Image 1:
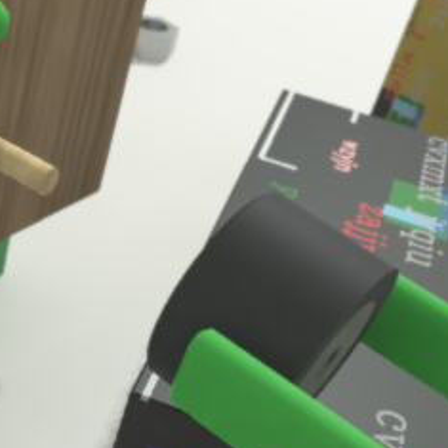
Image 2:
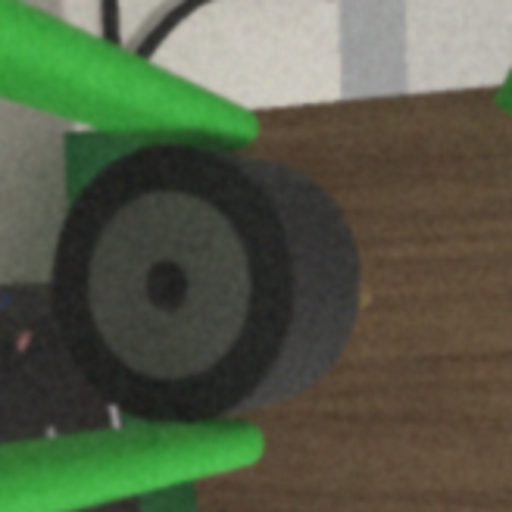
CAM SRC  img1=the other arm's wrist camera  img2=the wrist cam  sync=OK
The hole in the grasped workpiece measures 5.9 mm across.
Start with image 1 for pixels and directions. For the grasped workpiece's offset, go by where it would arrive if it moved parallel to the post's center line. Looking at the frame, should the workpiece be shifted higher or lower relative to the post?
Higher
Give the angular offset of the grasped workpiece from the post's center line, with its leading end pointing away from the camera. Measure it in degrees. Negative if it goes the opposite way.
-4
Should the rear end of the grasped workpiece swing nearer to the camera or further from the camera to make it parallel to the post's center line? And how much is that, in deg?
4° nearer
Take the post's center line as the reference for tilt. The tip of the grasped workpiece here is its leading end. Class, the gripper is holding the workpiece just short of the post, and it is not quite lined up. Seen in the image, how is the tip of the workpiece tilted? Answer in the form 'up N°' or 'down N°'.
up 6°
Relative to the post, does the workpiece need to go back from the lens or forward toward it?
Back from the lens, 2 mm.
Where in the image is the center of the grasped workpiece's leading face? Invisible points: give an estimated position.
[212, 282]
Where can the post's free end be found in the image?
[49, 181]
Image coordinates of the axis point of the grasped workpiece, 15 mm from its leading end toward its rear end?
[294, 339]
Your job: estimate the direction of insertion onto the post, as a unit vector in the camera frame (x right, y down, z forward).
[-0.75, -0.50, 0.42]
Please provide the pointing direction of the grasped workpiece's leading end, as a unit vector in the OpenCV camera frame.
[-0.73, -0.59, 0.34]
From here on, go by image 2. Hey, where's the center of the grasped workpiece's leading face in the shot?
[248, 282]
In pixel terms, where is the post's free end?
[320, 298]
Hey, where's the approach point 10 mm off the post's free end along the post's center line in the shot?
[302, 299]
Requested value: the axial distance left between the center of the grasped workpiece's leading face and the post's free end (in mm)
34
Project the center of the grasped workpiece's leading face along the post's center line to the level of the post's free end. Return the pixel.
[321, 280]
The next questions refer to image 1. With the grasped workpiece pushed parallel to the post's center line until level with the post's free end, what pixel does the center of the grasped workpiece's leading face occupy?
[39, 185]
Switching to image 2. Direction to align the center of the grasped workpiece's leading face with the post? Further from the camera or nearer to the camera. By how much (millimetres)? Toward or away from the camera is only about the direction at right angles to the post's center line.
0 mm
